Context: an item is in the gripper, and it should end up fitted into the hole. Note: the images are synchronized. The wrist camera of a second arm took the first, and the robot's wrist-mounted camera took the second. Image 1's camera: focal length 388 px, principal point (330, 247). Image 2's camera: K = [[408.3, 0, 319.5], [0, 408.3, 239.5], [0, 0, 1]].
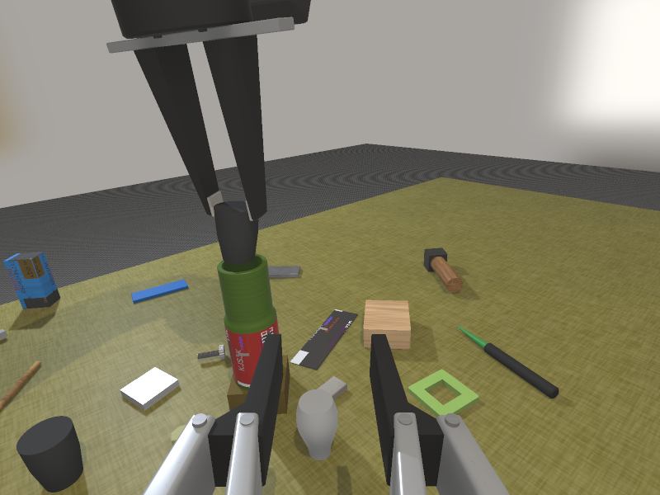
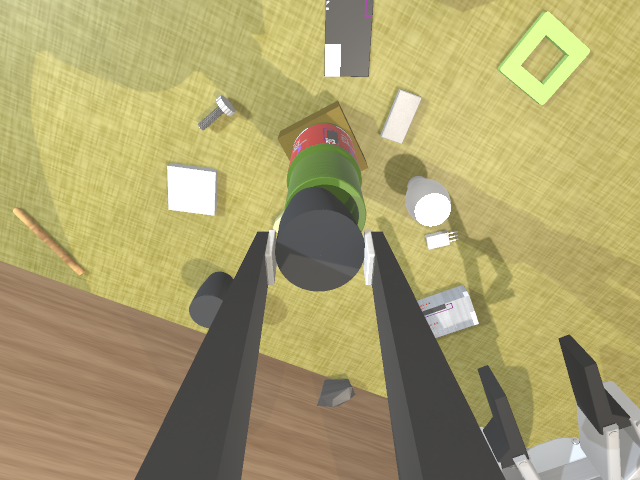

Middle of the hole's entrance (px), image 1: (242, 263)
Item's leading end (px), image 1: (238, 258)
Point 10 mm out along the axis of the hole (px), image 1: (240, 251)
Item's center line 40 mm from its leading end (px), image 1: (236, 207)
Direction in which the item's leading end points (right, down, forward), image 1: [-0.04, 0.93, 0.36]
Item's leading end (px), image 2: (314, 212)
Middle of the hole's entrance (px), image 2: (325, 216)
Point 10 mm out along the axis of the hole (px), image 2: (325, 226)
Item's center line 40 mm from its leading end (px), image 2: (320, 251)
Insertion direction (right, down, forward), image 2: [0.00, -0.46, 0.89]
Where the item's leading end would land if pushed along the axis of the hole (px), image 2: (314, 210)
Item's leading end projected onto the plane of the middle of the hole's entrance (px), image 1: (239, 260)

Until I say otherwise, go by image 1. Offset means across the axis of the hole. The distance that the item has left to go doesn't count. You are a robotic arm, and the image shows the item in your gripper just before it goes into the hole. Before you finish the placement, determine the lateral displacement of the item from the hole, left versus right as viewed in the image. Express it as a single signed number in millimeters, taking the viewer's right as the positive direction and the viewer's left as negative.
-2 mm

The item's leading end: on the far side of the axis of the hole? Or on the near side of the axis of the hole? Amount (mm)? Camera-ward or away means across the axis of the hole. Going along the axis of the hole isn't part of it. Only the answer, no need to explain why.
Far side, 6 mm

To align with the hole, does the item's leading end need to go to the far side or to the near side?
Near side

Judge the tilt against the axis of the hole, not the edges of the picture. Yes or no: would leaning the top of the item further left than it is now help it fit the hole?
yes

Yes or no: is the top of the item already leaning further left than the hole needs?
no

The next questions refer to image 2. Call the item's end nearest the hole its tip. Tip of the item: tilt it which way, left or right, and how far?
4° to the right

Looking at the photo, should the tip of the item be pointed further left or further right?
It should be pointed further right.

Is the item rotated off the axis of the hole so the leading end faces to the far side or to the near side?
Far side

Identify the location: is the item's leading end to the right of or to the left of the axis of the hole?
Left

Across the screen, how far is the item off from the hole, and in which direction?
5 mm to the left

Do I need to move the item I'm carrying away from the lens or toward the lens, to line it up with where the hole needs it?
I need to move it away from the lens.

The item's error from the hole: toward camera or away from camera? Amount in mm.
Toward camera, 3 mm.
